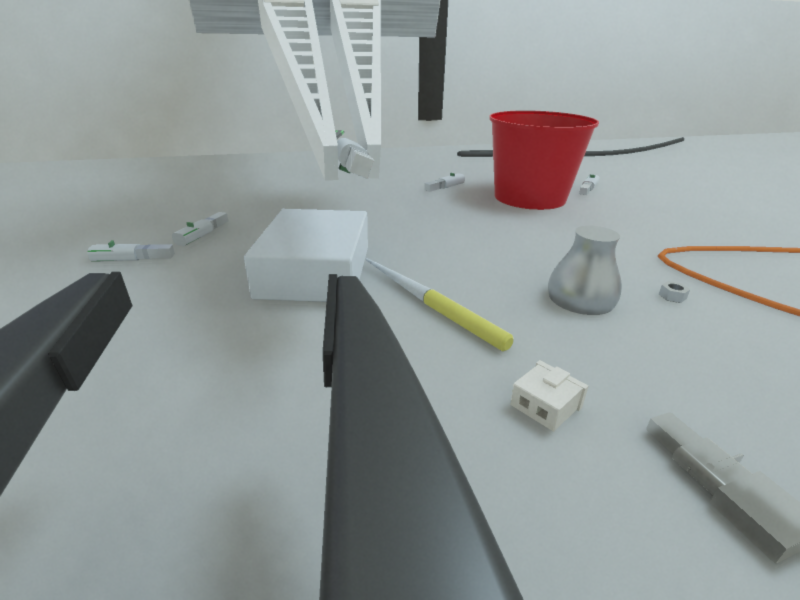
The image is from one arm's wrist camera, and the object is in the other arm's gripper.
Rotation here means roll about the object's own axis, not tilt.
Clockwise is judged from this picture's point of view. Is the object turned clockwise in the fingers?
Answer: yes
